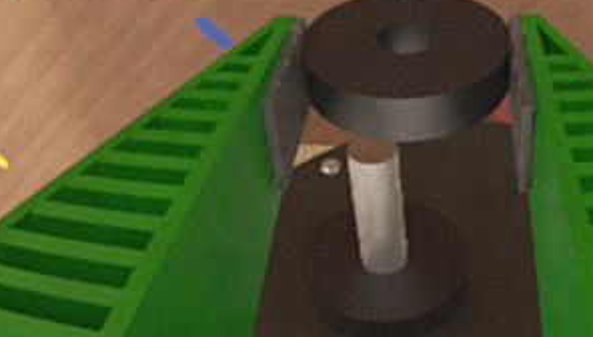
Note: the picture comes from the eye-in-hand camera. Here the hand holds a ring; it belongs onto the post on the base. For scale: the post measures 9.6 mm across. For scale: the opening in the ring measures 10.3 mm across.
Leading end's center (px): (407,78)
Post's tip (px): (372,148)
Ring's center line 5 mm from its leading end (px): (406,54)
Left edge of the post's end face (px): (347,150)
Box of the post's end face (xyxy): [347, 133, 397, 164]
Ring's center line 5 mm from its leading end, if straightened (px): (406,54)

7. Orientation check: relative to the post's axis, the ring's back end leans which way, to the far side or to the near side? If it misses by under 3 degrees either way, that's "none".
none

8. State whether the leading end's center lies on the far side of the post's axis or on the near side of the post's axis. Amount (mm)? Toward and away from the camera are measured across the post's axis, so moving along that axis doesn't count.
1.3 mm to the near side

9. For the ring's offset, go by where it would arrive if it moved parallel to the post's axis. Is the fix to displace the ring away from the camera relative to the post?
Yes
